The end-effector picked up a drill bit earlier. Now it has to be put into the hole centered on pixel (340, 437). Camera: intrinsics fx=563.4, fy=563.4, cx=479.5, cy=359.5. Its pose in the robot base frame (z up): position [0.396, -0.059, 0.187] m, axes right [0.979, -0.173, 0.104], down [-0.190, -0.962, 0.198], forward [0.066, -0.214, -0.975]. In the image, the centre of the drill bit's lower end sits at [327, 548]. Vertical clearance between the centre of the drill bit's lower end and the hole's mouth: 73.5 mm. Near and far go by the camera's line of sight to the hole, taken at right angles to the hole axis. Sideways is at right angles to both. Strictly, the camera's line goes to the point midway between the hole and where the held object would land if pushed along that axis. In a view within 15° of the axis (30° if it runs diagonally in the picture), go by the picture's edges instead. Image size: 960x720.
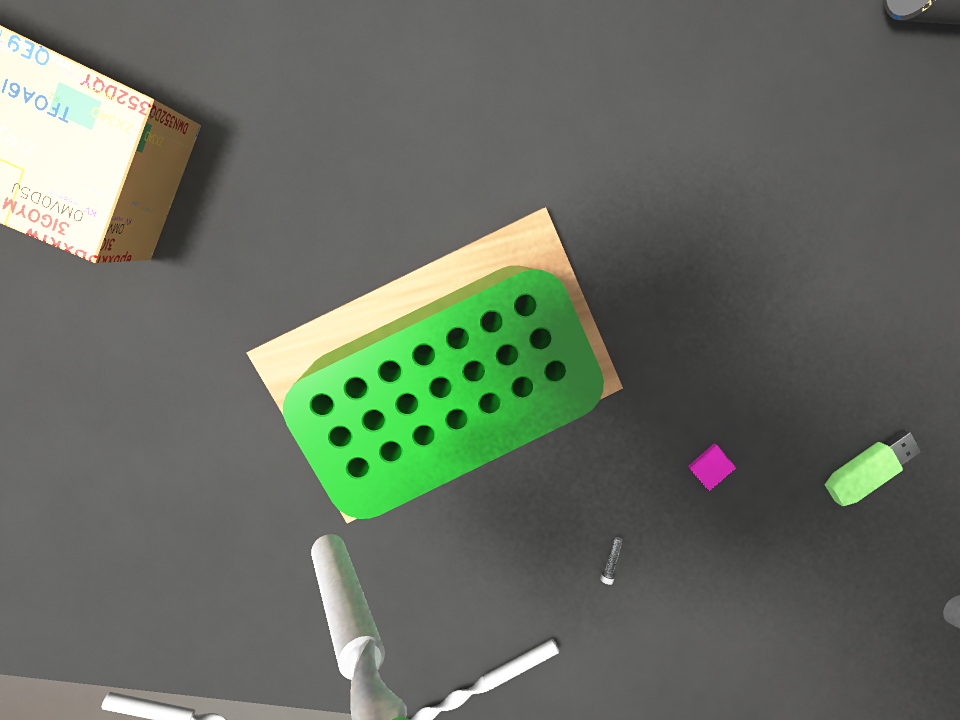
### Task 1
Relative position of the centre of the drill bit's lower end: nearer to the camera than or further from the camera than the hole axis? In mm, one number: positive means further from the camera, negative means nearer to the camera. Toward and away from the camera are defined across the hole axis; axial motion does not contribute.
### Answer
-4
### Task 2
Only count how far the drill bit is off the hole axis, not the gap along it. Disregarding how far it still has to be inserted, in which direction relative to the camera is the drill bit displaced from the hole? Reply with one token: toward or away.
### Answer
toward
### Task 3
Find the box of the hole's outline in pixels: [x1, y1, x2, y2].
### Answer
[329, 426, 351, 447]
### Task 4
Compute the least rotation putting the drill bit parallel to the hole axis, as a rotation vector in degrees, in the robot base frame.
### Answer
[1, -17, 0]
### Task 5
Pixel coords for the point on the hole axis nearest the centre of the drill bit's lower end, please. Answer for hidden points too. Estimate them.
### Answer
[290, 557]
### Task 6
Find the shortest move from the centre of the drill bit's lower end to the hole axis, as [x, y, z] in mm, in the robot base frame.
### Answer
[-7.7, -0.2, 0.0]
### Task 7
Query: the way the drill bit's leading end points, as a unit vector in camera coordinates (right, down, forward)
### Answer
[-0.38, -0.12, 0.92]
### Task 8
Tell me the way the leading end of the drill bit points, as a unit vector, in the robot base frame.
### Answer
[-0.29, -0.01, -0.96]
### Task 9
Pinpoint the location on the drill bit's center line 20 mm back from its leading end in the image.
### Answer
[343, 599]
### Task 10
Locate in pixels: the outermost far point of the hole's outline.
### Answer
[336, 446]
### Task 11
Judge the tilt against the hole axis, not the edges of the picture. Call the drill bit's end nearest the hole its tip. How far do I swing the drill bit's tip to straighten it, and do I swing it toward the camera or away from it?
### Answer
9°, toward the camera
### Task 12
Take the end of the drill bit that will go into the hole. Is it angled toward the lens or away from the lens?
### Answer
Away from the lens
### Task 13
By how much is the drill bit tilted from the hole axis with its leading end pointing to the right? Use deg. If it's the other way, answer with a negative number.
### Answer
-14
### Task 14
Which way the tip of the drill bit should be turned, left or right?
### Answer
It should be turned to the right.
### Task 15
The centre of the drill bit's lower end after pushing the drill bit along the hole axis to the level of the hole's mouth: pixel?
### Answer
[363, 431]
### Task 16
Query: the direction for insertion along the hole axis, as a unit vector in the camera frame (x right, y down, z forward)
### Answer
[-0.10, -0.20, 0.97]
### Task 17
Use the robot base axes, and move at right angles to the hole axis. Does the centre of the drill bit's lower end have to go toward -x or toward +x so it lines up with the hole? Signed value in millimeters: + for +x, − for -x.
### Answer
-8
